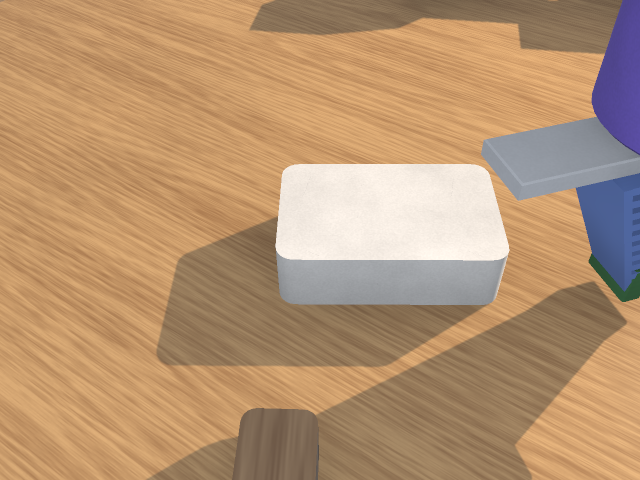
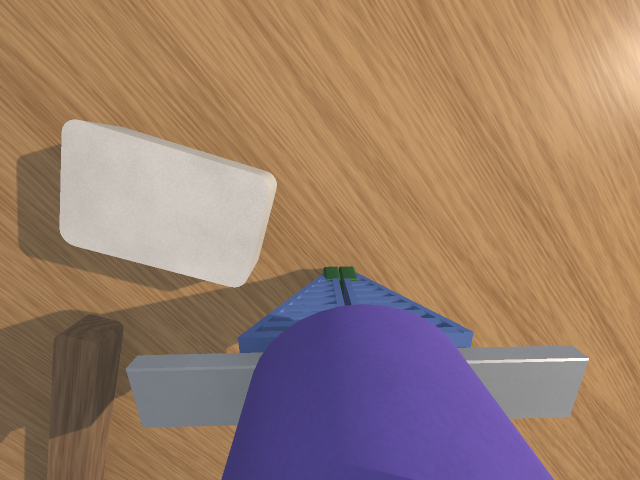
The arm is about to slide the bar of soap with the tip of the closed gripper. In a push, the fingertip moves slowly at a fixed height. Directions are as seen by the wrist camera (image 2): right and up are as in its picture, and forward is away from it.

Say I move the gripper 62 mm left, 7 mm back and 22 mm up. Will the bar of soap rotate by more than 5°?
Yes.

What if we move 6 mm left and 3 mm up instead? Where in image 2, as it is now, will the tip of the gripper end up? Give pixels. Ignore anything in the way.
(328, 279)
